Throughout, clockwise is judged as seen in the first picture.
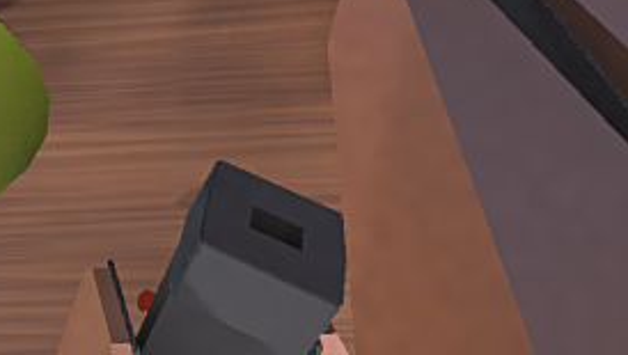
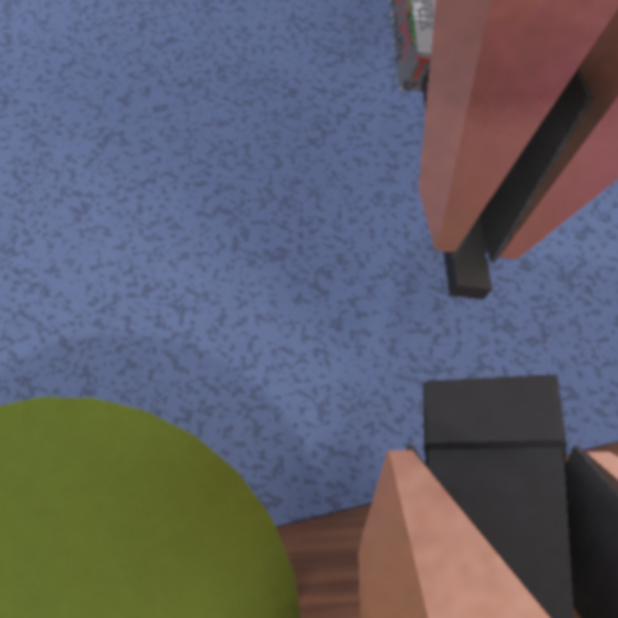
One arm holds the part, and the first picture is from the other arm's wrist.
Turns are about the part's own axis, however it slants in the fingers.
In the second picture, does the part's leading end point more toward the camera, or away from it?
Away
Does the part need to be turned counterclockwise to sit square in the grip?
Yes
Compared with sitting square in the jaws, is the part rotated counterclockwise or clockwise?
Clockwise
